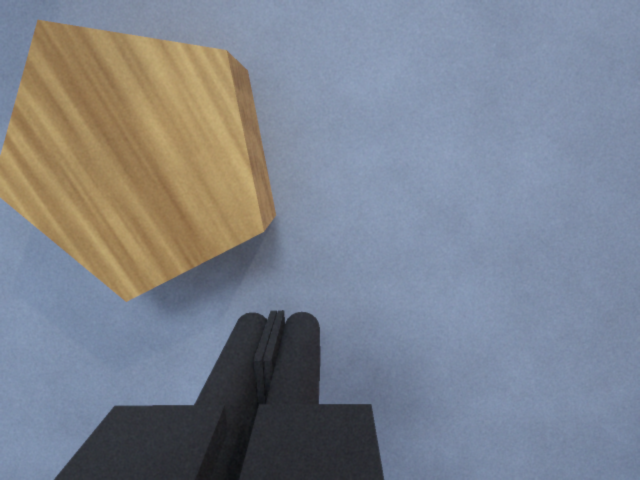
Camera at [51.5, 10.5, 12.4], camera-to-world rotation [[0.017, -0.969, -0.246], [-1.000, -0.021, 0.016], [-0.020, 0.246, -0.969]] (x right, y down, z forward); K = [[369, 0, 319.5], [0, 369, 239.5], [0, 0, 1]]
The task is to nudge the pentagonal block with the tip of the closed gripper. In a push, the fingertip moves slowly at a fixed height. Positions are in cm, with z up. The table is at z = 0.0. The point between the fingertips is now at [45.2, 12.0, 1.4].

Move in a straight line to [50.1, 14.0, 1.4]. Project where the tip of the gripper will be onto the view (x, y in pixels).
[210, 190]

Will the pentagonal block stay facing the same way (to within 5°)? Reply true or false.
false

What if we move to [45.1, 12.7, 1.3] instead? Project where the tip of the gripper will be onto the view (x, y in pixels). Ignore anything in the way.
[256, 342]
